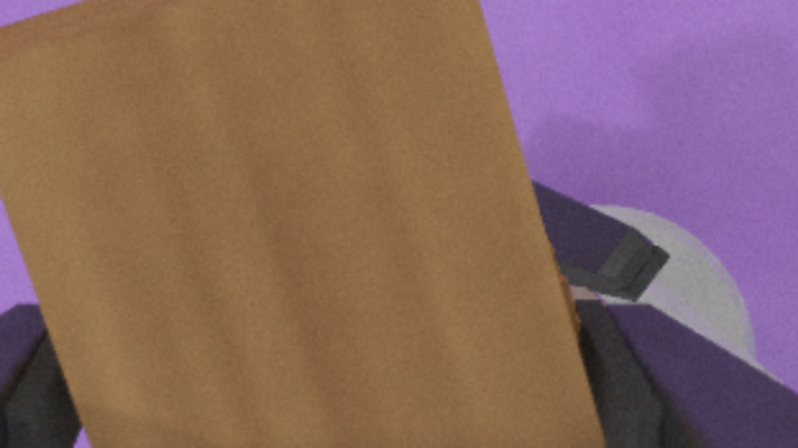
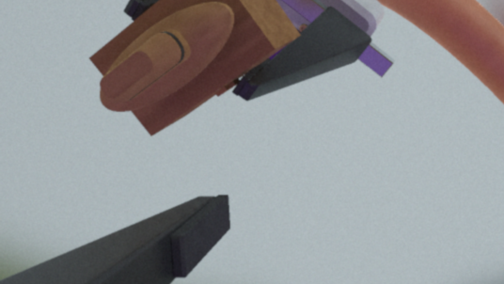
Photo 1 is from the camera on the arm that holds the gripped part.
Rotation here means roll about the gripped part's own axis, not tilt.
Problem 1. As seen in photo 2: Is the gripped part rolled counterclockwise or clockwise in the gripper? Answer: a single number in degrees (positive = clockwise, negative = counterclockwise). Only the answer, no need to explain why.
17
